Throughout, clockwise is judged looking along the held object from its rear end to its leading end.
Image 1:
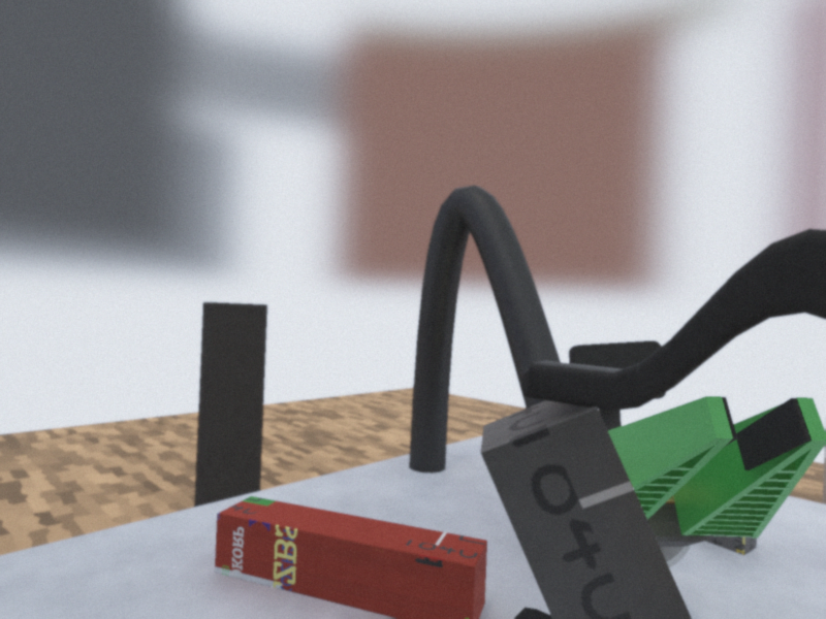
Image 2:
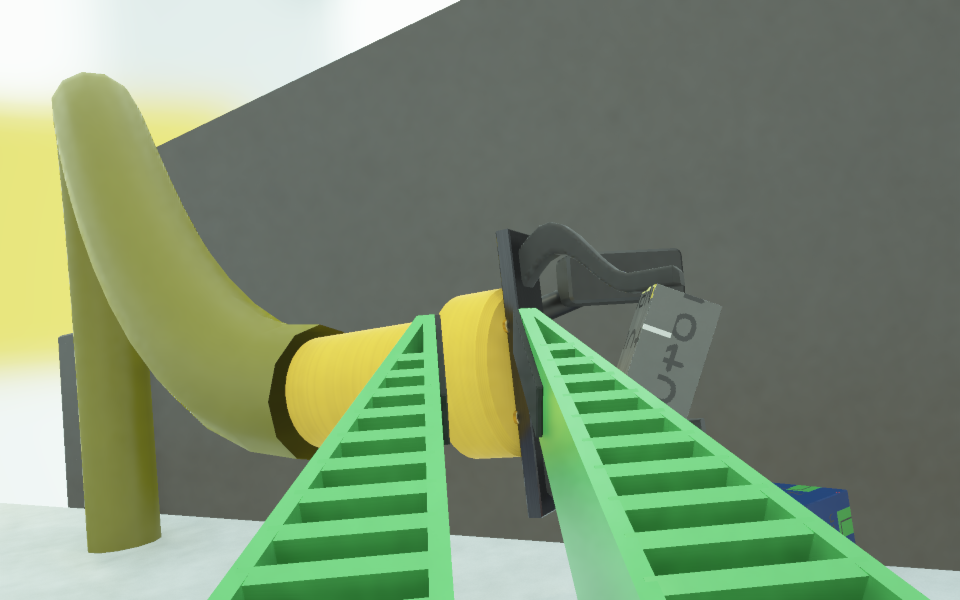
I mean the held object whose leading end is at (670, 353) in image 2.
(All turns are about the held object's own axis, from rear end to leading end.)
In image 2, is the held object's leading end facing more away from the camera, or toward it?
toward
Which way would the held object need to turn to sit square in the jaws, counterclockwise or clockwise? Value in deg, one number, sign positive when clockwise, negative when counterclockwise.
26
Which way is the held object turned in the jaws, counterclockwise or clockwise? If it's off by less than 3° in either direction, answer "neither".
counterclockwise
